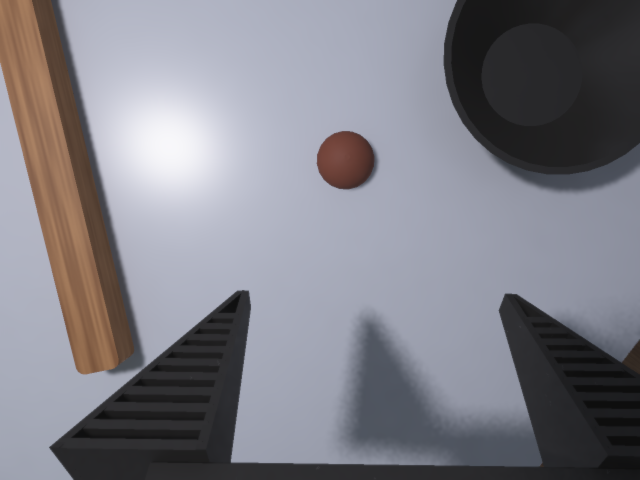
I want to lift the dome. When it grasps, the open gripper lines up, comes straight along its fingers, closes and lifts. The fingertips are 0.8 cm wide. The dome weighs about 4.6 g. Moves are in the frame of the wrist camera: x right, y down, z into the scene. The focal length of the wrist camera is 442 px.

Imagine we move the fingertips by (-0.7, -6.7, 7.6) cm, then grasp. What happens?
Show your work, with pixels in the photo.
Open fingertips: (259, 145) and (425, 147)
Their height above the table: 1.4 cm
Way in: clear.
The fingers overlap it by 0.4 cm from their tips.
They meet a corner or a slope.
That's too steep for friction to hold.
Answer: It slips out of the fingers as they lift.

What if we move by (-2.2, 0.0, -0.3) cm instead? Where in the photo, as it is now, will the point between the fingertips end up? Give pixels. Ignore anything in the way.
(307, 301)

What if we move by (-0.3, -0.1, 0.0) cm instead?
(366, 297)

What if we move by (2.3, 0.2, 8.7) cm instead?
(398, 282)

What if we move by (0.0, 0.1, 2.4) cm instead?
(369, 295)
